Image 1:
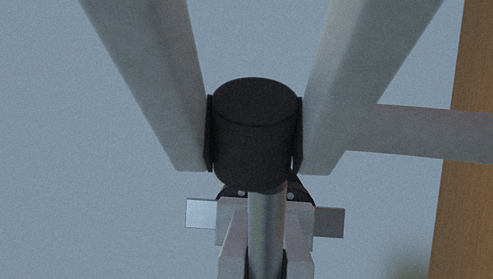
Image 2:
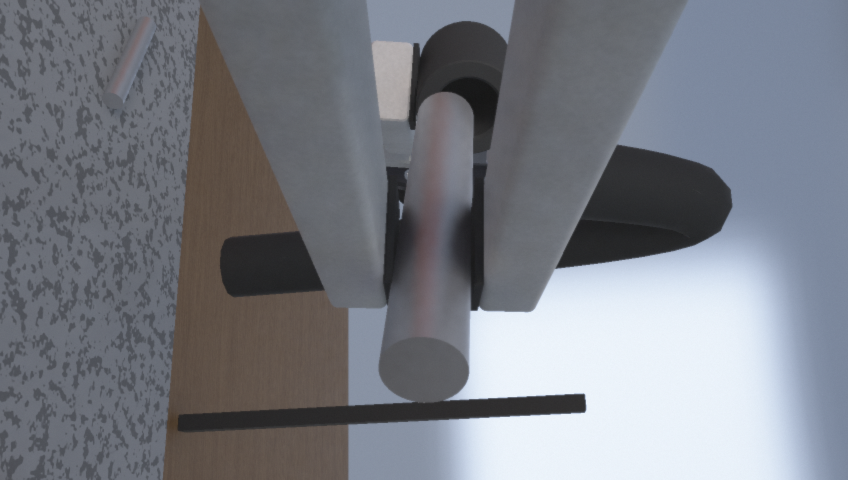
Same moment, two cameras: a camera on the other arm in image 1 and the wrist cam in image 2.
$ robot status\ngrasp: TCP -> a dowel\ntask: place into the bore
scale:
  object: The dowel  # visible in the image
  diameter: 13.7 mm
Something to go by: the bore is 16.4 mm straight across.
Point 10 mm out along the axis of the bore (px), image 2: (468, 128)

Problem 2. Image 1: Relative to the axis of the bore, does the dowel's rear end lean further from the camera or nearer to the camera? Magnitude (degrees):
1° further
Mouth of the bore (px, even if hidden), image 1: (251, 167)

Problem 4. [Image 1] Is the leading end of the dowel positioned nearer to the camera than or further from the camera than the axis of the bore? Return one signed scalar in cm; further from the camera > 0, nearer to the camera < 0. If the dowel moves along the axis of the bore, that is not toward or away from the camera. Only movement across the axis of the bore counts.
0.08

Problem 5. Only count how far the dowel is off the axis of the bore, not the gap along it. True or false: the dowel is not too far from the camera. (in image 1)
False
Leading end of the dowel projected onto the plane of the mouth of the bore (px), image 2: (445, 106)
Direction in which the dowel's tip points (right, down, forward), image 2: [0.06, -0.57, 0.82]
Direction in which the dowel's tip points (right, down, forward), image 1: [0.00, -0.80, -0.60]
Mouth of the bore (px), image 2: (467, 109)
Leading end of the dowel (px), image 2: (445, 118)

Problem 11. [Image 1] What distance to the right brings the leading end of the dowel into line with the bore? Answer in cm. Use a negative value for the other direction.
-0.56

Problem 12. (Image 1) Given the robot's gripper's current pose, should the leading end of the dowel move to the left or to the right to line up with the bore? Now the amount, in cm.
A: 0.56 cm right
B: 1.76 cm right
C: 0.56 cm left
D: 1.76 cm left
C
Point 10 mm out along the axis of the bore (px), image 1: (250, 189)
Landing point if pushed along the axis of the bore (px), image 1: (268, 166)
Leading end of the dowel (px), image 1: (267, 181)

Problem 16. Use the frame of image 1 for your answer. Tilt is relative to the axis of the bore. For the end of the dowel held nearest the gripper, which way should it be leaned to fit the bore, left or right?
left

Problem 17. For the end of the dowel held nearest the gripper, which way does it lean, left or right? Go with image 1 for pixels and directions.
right

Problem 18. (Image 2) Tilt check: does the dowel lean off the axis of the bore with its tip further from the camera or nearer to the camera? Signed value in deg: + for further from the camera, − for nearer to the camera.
1
